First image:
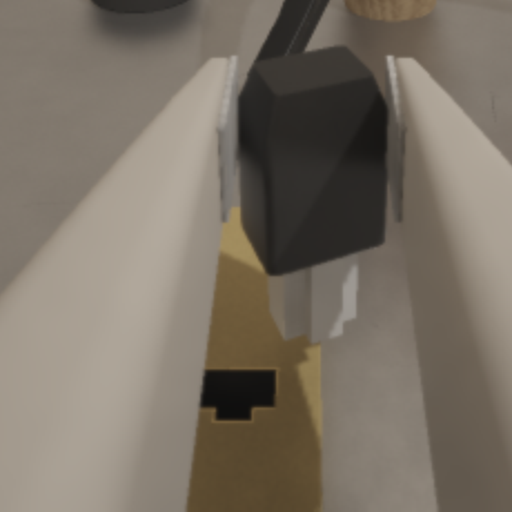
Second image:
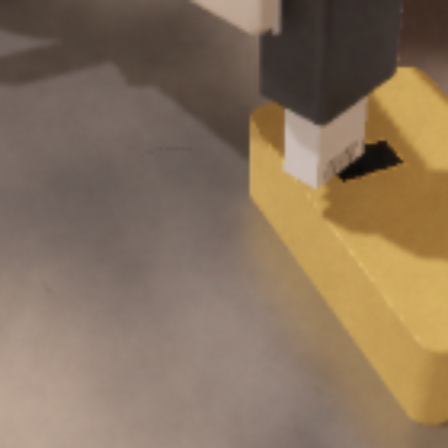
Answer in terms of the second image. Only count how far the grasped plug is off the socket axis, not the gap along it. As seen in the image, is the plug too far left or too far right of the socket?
Too far left
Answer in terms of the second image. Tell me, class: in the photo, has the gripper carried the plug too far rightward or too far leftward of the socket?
It has carried it too far leftward.
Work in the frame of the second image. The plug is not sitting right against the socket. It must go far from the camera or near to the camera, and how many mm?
Far from the camera, by 11.3 mm.
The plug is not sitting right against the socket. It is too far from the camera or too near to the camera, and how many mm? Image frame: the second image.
Too near to the camera, by 11.3 mm.
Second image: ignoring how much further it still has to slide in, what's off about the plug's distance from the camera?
it's too close
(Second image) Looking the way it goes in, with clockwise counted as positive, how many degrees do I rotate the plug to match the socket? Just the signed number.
+22.9
